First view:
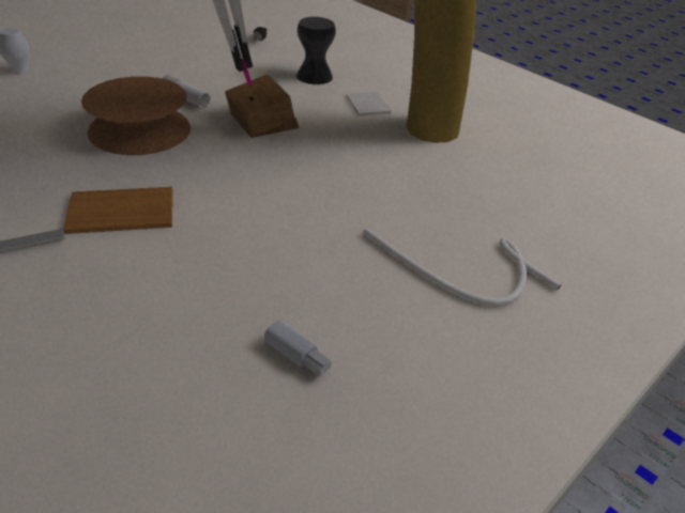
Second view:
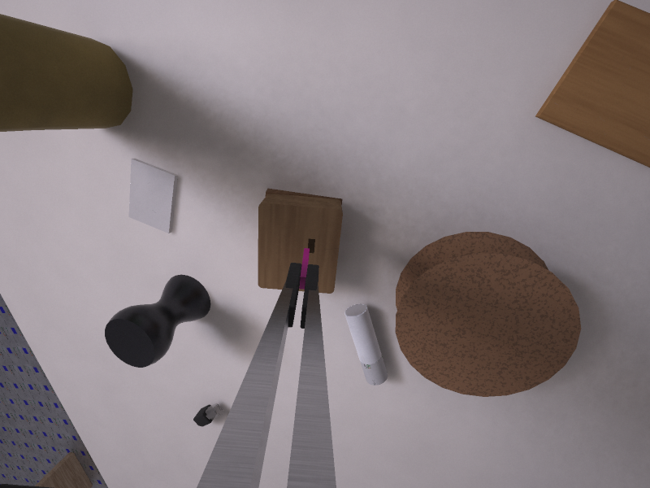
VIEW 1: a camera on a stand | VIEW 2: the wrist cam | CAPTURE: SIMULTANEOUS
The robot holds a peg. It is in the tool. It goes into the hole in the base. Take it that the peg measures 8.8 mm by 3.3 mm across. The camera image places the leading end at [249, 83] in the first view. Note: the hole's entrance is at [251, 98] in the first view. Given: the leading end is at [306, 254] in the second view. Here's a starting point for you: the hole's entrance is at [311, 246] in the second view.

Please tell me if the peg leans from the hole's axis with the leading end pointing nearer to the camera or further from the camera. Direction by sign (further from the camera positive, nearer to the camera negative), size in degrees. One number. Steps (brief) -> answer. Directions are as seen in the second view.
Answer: Leading end at [306, 254]
20 mm back along its center line: [303, 275]
If it were straight, that would be at [304, 268]
The difference has a component of 7.3 px further from the camera
At about 1.62 px/mm, that's 7.3 / 1.62 = 4.5 mm
Its rear end leans asin(4.5 / 20) = 13° that way, so its leading end points nearer to the camera
So: -13
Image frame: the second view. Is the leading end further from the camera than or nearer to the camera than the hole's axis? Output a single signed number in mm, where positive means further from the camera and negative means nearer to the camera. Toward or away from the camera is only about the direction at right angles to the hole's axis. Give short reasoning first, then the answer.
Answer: The second view: leading end at [306, 254], hole at [311, 246]
The first view: leading end at [249, 83], hole at [251, 98]
Let g be the gap along the axis, d the offset away from the second view's camera, and s the offset to the right in the second view
s ≈ -2.4 mm
In the second view it looks 5.3 mm out along the axis: 0.38 g + 0.93 d + 0.01 s = 5.3
In the first view it looks 14.7 mm out along the axis: 0.86 g + 0.5 d - 0.11 s = 14.7
Solving: g = 17.7 mm, d = -1.5 mm
So: -1.5
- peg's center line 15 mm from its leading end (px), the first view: [245, 70]
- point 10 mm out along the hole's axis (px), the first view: [249, 90]
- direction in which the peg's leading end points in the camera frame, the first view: [0.24, 0.80, 0.55]
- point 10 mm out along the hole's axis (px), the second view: [310, 252]
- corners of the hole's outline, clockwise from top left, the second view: [308, 238], [315, 239], [314, 253], [307, 252]
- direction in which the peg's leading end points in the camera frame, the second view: [0.03, -0.58, 0.81]
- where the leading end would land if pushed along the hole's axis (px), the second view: [308, 243]
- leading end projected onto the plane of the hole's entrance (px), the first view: [253, 98]
